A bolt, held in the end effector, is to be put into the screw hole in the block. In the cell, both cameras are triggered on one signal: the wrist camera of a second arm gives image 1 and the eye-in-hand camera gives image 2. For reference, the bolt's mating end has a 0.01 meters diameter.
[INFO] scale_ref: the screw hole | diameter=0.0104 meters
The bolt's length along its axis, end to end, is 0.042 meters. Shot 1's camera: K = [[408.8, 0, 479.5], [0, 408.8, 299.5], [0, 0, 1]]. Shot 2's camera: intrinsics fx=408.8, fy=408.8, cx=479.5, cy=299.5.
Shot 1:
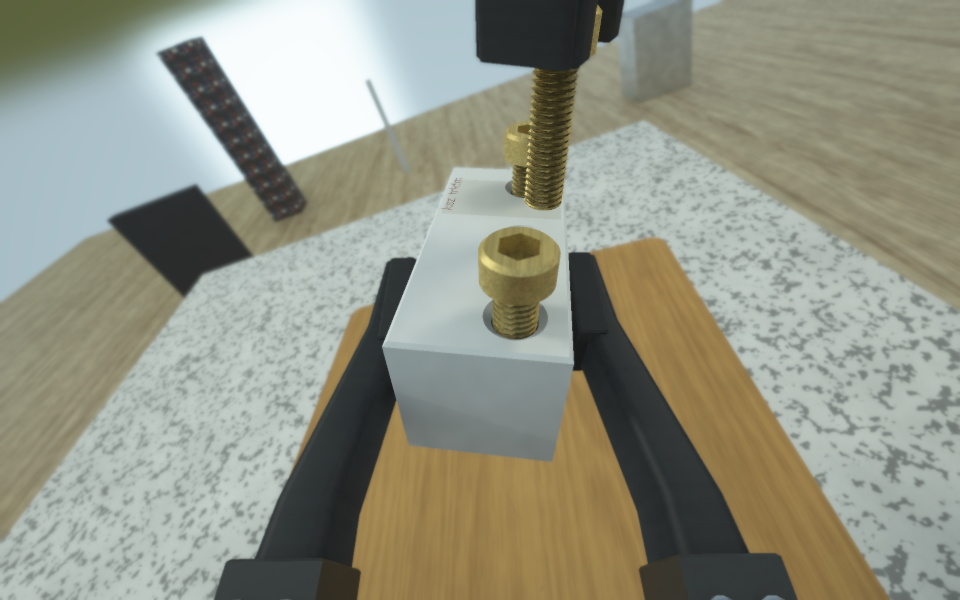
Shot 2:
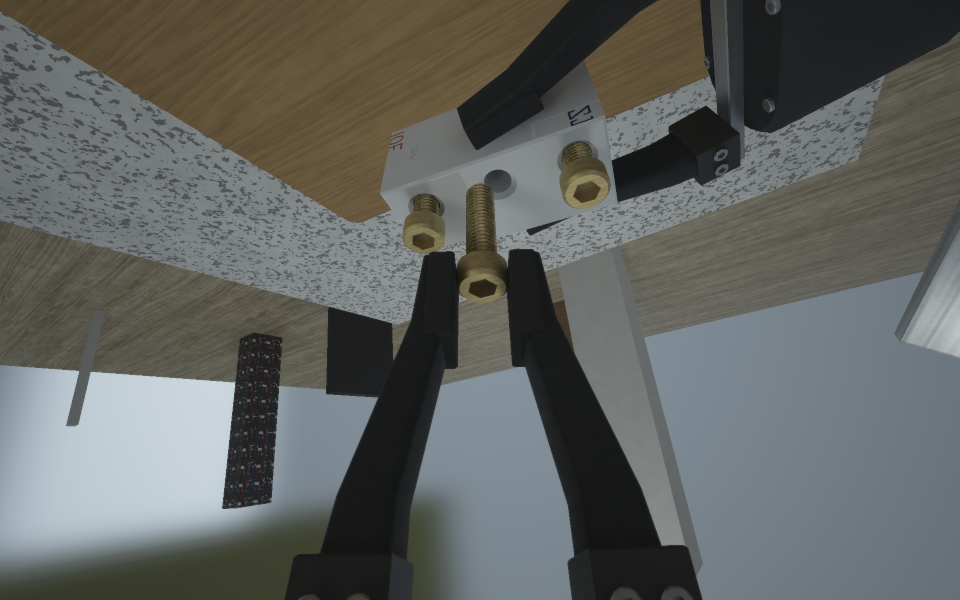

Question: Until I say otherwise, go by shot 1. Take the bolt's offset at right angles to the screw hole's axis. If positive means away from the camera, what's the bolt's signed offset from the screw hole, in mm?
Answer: +6 mm
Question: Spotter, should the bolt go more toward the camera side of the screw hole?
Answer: Yes
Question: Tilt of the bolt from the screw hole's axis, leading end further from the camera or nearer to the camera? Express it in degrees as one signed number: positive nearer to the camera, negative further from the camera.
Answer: 0
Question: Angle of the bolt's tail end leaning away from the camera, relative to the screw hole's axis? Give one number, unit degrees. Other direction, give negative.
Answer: 0
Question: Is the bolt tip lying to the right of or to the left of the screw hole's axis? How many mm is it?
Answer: 5 mm right
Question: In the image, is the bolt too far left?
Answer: No
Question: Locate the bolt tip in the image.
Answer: (542, 201)
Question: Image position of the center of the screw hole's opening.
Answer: (522, 239)
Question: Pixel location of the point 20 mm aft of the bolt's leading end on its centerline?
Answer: (550, 123)
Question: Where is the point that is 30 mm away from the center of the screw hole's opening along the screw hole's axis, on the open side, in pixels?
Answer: (529, 124)
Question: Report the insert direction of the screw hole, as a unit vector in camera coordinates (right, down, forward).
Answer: [0.02, 0.74, 0.68]
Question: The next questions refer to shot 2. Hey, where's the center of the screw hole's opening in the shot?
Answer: (497, 184)
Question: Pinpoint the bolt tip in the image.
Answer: (479, 194)
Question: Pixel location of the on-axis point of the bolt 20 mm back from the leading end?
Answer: (481, 234)
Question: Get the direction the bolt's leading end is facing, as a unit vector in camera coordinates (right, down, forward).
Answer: [-0.02, -0.80, 0.60]
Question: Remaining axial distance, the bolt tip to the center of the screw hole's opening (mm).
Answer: 8 mm
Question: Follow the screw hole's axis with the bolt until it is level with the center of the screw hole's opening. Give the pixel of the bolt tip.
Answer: (479, 179)
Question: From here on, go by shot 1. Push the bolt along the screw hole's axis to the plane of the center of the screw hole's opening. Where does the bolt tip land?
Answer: (540, 228)
